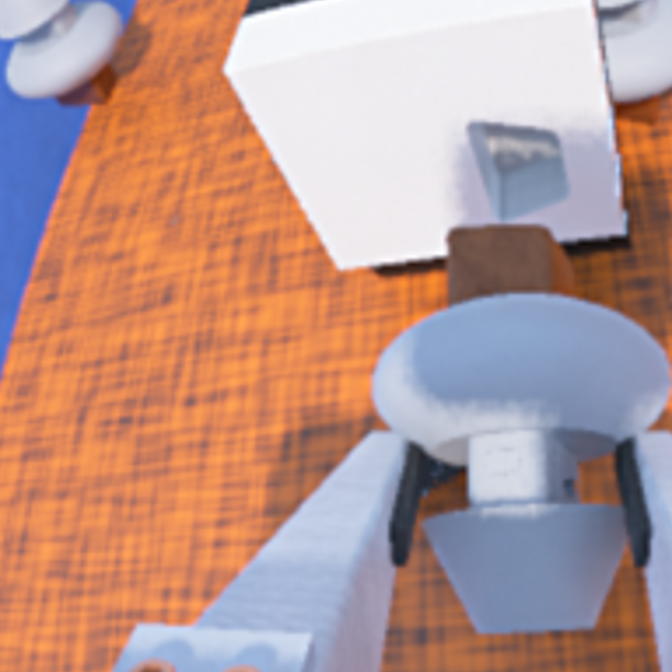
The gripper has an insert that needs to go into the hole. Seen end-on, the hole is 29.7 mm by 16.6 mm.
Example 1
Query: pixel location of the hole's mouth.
[522, 170]
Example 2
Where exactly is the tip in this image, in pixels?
[516, 253]
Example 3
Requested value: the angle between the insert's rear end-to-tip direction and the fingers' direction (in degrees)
51
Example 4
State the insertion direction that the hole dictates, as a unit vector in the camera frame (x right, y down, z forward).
[0.00, -0.88, 0.47]
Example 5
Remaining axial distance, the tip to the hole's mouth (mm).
25.7 mm
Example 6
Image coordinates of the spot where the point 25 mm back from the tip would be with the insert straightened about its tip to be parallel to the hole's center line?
[515, 379]
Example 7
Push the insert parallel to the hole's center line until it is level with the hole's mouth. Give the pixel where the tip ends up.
[516, 148]
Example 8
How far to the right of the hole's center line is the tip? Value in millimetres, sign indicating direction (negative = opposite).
-1.1
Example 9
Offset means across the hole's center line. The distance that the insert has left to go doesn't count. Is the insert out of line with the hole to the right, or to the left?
left
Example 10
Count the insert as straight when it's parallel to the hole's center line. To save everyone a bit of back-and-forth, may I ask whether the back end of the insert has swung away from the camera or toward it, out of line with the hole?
Away
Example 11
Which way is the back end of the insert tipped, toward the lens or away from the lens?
Away from the lens
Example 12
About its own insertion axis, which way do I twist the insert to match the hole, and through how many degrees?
Clockwise, through 5 degrees.
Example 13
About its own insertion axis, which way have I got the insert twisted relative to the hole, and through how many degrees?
Counterclockwise, through 5 degrees.
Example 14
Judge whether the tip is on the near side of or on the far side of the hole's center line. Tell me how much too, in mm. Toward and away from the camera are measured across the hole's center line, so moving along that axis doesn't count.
6.0 mm to the near side
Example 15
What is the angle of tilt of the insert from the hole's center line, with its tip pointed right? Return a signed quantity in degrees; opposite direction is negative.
-3
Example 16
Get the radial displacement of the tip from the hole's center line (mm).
6.1
